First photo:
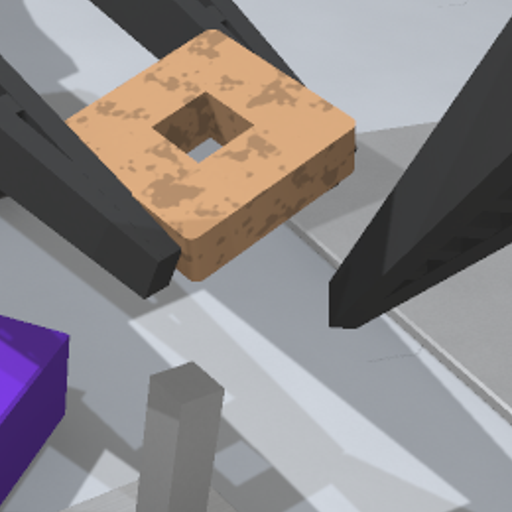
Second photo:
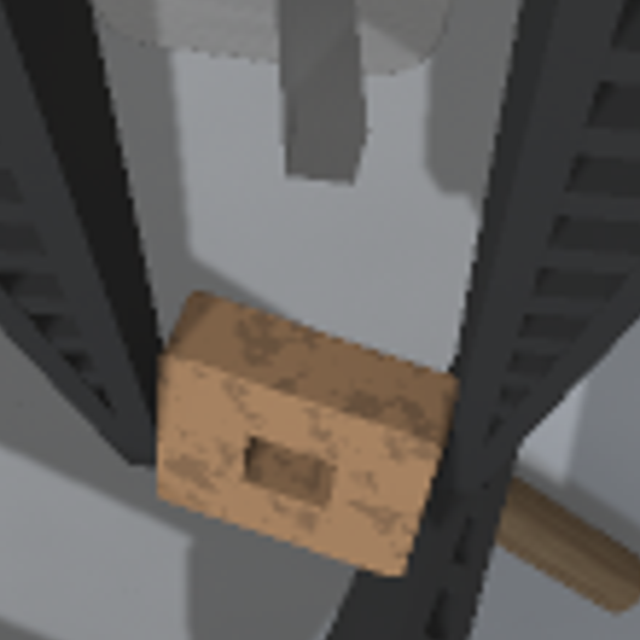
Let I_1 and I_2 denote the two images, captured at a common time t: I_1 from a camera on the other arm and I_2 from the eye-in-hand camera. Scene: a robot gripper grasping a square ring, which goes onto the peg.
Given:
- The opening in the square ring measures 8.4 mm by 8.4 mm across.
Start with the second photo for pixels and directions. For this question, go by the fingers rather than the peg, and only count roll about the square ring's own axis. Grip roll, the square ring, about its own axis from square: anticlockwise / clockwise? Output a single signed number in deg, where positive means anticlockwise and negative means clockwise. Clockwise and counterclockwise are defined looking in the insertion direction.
-5
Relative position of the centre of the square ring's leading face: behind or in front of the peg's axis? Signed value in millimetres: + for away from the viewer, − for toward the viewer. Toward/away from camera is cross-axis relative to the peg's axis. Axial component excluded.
1
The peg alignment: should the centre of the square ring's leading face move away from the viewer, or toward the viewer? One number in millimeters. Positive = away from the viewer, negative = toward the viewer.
-1
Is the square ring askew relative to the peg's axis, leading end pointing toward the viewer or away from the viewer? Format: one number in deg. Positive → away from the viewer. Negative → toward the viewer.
-4
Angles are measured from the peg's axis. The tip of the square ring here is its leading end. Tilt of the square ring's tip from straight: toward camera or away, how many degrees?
Toward, 4°
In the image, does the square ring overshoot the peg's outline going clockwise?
No.
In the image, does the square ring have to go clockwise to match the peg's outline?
Yes.
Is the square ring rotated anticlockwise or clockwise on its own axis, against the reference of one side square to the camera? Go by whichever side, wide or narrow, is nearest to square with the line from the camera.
anticlockwise
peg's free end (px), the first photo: [187, 382]
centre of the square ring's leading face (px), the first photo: [207, 172]
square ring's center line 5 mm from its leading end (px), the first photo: [203, 141]
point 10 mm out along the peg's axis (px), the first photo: [195, 321]
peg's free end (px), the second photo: [326, 154]
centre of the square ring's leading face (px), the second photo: [314, 409]
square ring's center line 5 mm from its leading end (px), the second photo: [297, 452]
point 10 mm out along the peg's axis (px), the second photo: [331, 223]
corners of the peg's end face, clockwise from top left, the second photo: [297, 122], [368, 132], [353, 185], [285, 176]
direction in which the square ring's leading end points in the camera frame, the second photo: [0.27, -0.82, 0.51]
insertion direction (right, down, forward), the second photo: [-0.10, -0.81, 0.57]
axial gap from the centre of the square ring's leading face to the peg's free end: 33 mm
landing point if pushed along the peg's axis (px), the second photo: [299, 163]
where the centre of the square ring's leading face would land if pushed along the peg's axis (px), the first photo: [179, 393]
